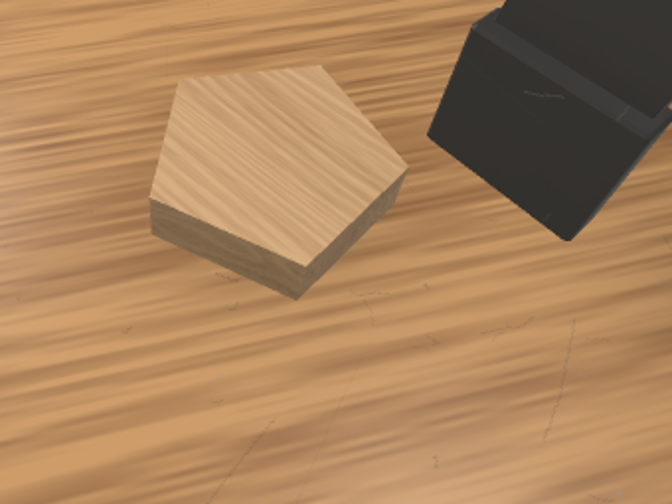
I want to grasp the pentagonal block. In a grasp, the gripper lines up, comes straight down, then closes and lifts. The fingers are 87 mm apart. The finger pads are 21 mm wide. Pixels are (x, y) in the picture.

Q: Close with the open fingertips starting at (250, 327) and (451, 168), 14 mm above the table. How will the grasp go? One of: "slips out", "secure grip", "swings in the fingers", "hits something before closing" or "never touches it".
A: secure grip
